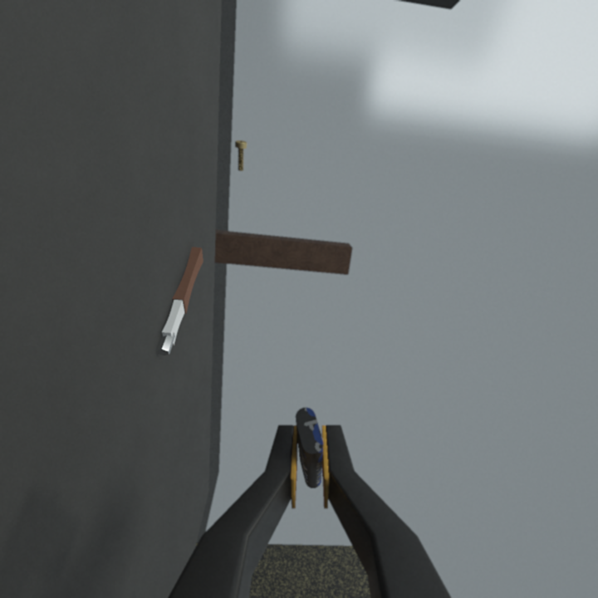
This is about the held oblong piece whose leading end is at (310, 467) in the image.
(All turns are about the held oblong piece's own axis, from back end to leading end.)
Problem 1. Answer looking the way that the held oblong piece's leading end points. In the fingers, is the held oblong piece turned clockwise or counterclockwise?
counterclockwise
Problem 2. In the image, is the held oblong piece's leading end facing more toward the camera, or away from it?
away
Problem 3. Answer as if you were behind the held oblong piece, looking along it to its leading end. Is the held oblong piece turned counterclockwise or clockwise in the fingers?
counterclockwise
